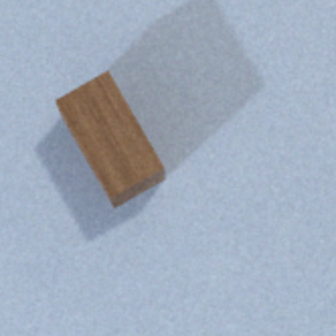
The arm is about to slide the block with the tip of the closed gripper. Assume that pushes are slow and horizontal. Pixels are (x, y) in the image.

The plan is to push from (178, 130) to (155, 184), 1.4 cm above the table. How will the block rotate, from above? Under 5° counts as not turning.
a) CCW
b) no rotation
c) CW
c
